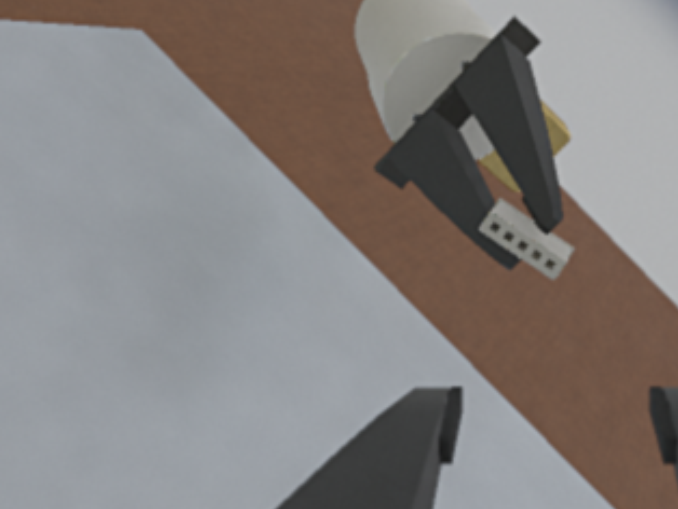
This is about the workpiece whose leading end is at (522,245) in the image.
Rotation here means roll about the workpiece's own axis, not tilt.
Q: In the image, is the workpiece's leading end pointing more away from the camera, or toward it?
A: Toward
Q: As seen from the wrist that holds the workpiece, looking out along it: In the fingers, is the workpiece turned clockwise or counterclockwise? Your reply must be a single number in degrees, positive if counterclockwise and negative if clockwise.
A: -11.2
